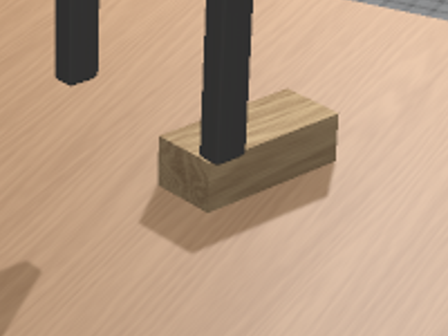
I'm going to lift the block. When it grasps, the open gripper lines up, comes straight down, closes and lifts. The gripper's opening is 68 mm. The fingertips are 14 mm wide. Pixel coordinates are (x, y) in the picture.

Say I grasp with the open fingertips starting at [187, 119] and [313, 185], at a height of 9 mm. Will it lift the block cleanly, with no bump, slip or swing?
Yes.
